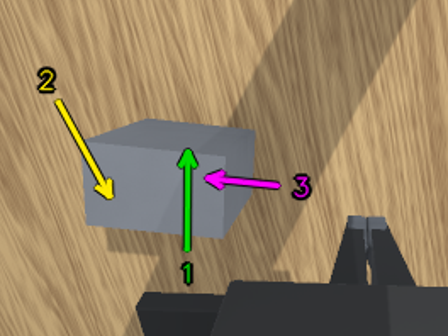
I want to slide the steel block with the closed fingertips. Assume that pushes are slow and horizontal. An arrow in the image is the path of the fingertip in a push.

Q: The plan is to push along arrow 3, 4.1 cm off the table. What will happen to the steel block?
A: It slides along with almost no turn.
